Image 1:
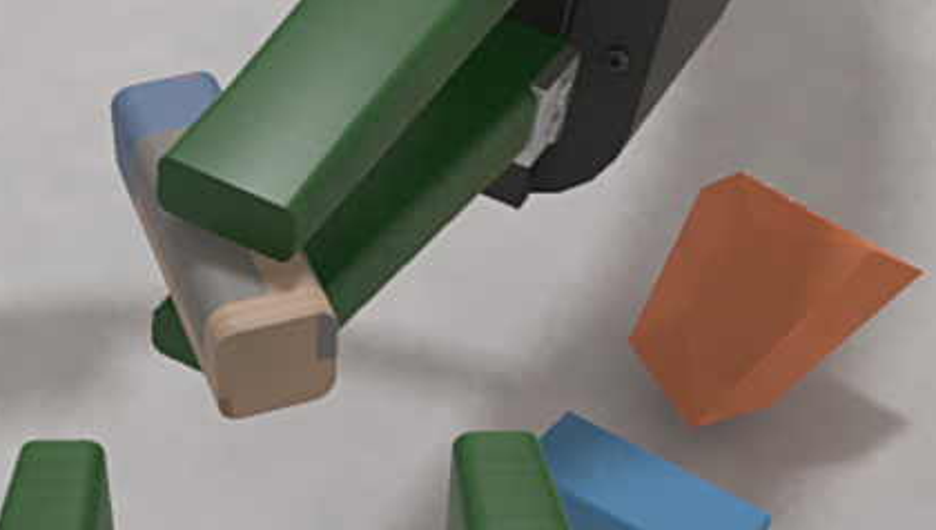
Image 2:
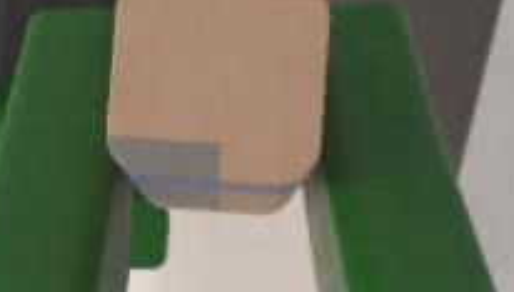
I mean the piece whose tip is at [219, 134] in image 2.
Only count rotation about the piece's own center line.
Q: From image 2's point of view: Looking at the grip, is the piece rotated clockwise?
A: yes
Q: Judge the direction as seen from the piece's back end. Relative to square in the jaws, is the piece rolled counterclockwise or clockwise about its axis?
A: clockwise
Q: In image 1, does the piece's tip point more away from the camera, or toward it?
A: toward
